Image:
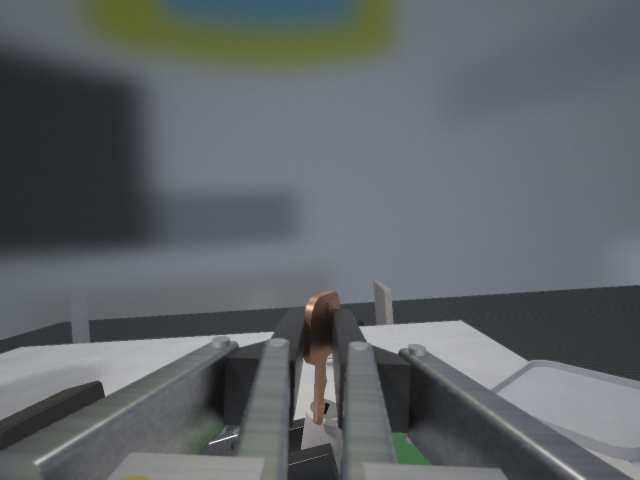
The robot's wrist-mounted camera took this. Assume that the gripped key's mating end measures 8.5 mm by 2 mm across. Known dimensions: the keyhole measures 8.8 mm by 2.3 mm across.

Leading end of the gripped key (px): [319, 423]
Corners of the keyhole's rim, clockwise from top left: [325, 402], [330, 404], [325, 414], [320, 413]
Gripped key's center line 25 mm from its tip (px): [321, 364]
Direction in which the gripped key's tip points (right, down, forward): [-0.04, 1.00, 0.02]
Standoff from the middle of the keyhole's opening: 0.3 mm
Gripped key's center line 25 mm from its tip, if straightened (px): [327, 365]
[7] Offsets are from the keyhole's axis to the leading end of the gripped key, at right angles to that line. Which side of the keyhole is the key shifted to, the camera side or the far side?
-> The camera side, 11.3 mm.
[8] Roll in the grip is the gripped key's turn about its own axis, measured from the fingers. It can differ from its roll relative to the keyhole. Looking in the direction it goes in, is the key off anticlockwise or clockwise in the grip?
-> clockwise
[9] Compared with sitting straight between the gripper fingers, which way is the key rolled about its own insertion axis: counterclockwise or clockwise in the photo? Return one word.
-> clockwise
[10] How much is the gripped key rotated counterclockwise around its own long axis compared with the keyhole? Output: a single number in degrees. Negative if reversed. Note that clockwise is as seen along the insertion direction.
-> -12
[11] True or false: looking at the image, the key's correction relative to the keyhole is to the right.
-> True
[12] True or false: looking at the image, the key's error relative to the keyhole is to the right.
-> False
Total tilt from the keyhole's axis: 6°
